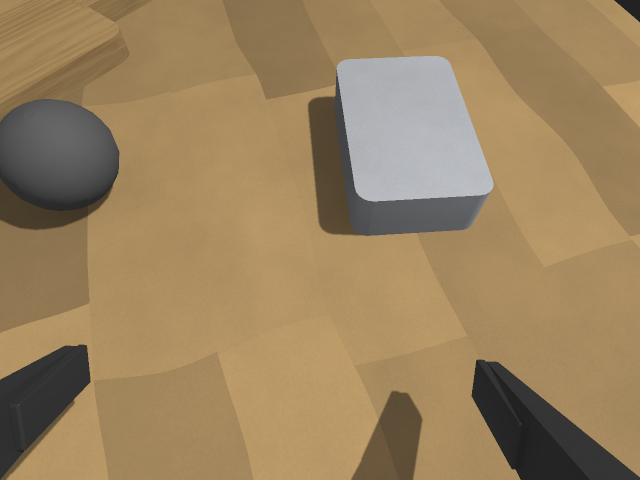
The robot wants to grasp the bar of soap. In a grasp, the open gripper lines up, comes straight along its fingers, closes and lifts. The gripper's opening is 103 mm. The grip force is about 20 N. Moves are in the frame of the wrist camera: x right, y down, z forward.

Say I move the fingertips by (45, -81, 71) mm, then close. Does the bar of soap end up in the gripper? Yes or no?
Yes
